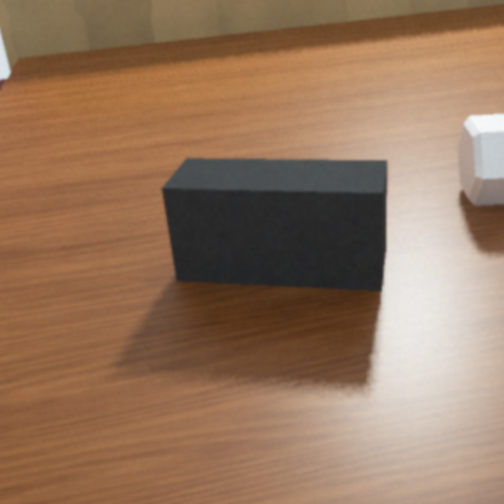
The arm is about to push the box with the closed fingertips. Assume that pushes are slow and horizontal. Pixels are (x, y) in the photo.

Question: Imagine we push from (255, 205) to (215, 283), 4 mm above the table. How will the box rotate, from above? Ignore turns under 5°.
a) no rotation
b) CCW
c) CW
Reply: b
